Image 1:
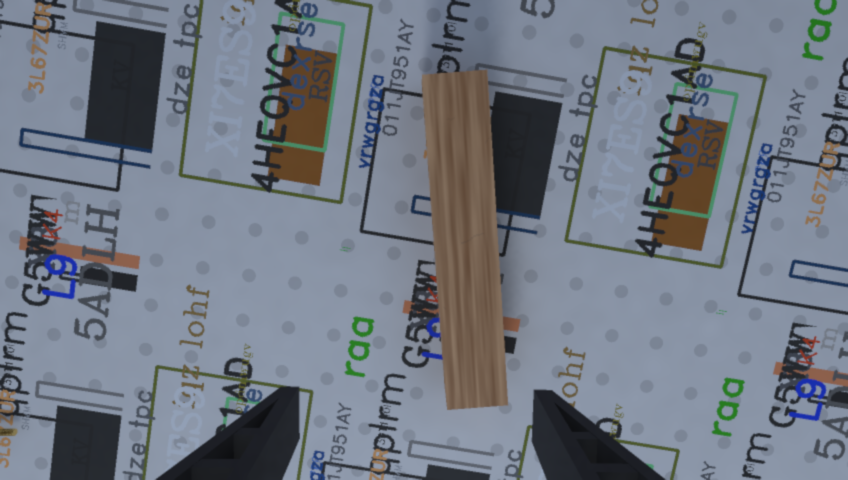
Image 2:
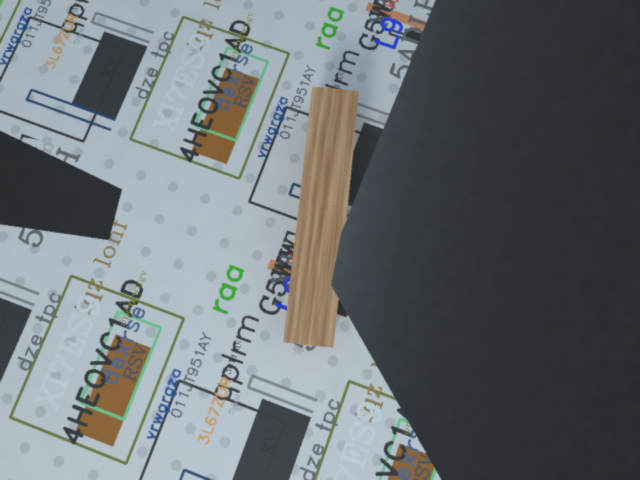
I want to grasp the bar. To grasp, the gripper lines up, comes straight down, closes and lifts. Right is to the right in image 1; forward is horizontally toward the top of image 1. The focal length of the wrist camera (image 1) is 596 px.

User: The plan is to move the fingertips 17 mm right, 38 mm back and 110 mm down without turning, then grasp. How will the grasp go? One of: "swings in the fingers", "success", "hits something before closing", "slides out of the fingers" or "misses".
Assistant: success
